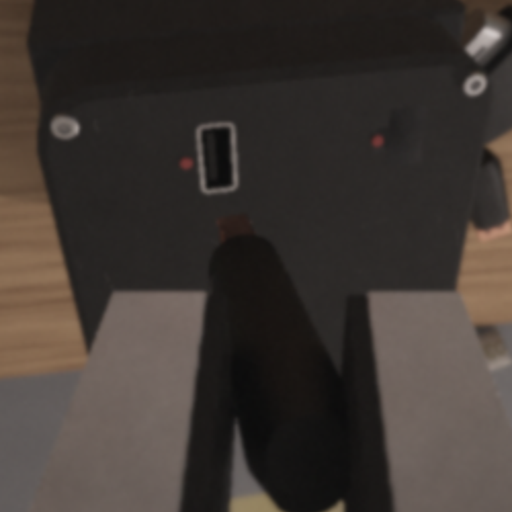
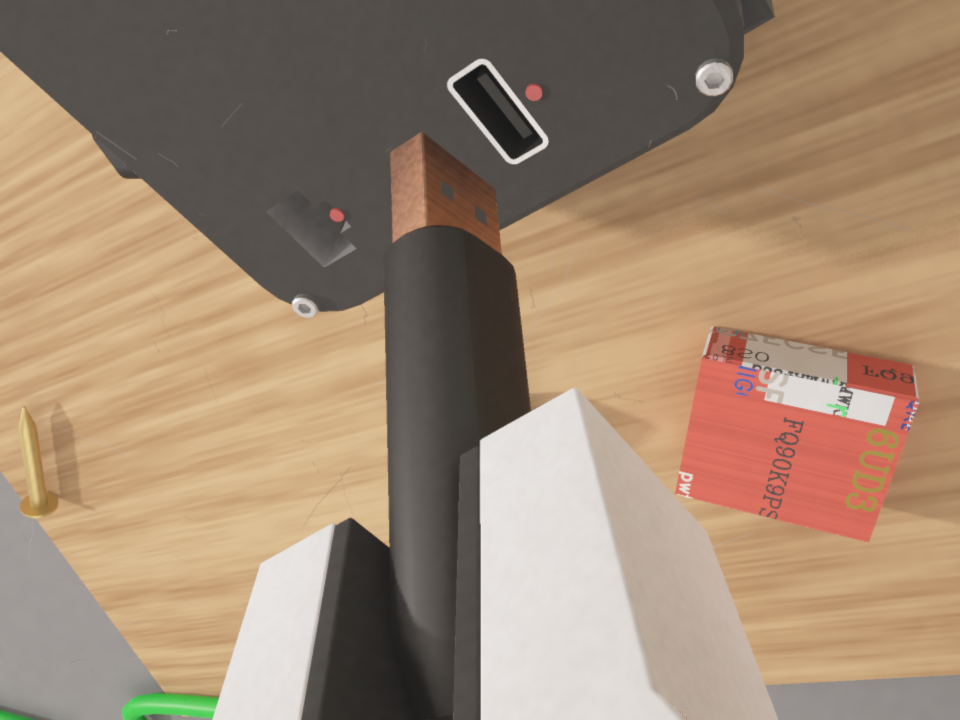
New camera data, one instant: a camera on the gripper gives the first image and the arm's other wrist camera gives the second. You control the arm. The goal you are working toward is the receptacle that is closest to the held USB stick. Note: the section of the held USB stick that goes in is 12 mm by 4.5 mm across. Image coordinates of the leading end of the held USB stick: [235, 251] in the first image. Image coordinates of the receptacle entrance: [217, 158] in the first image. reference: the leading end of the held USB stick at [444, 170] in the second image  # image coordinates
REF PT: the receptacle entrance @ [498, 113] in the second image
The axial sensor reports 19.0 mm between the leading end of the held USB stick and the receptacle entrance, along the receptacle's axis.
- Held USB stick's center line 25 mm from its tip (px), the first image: [259, 321]
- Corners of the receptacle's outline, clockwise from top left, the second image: [450, 84], [483, 61], [545, 142], [512, 161]
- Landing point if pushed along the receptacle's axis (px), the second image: [473, 81]
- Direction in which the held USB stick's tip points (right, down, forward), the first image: [-0.18, -0.28, 0.94]
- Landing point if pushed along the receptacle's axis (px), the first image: [219, 182]
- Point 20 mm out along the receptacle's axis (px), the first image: [235, 230]

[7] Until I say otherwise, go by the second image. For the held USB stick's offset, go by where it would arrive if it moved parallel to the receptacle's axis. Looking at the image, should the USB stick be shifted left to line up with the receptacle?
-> No

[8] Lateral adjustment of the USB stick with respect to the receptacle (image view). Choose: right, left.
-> Right
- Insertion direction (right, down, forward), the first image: [-0.21, -0.59, 0.78]

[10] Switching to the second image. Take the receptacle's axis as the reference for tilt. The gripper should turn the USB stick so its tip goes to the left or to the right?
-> So the tip goes to the right.

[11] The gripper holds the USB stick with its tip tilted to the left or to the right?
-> The tip is tilted to the left.

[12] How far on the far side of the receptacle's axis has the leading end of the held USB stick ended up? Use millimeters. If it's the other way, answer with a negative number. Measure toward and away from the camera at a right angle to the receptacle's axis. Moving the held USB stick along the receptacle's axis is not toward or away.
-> -3

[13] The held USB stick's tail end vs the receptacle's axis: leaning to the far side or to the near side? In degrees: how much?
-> 12° to the far side

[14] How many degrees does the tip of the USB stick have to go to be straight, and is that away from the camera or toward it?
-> 12°, away from the camera
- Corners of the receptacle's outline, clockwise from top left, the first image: [199, 128], [230, 125], [234, 187], [205, 190]
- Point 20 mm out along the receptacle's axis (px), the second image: [472, 209]
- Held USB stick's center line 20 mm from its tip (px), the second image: [455, 334]
